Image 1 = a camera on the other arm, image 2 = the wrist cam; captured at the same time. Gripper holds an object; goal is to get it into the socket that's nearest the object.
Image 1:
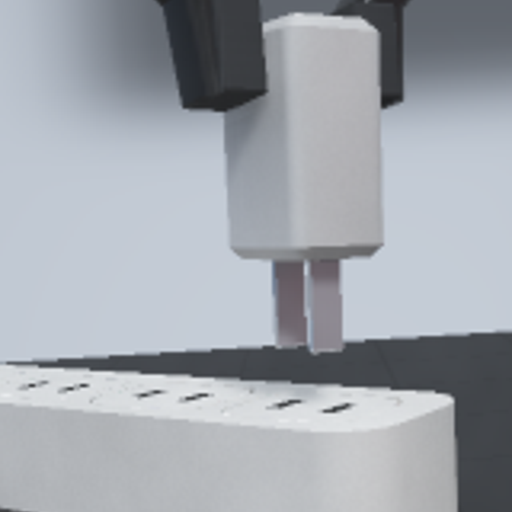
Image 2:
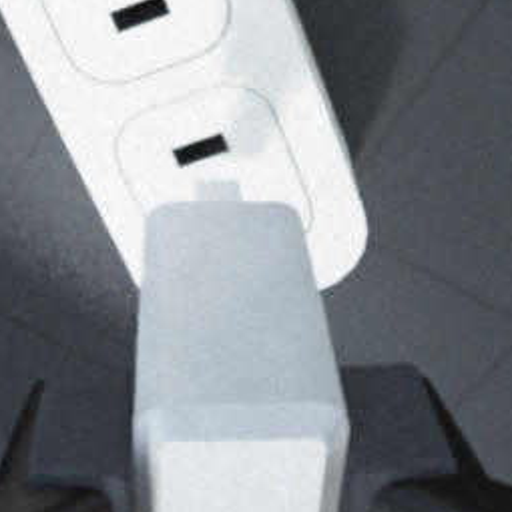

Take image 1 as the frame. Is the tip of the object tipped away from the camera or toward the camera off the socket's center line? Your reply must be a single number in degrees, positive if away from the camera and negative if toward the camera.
-2

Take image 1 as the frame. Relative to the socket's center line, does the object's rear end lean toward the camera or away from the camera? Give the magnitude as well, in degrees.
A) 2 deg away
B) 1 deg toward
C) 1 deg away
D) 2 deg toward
A

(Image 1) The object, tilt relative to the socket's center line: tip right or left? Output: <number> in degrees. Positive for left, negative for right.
+2

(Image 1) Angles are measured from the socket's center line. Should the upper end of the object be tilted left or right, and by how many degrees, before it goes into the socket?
Left, 2 degrees

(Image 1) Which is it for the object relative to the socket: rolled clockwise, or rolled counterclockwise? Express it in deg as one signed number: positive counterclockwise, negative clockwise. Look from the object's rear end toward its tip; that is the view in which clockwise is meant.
-22
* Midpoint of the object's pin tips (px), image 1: (308, 349)
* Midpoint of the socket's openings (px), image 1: (312, 406)
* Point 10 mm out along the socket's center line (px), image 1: (308, 353)
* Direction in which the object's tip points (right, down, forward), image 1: [0.03, 0.99, 0.16]
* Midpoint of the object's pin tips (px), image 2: (215, 222)
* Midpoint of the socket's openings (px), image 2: (215, 185)
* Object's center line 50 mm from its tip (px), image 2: (234, 475)
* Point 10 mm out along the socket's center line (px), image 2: (215, 219)
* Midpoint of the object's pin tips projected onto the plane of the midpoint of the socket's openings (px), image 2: (215, 185)
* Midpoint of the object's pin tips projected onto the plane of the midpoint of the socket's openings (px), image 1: (312, 406)

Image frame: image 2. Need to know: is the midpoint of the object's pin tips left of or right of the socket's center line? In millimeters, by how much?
0.0 mm
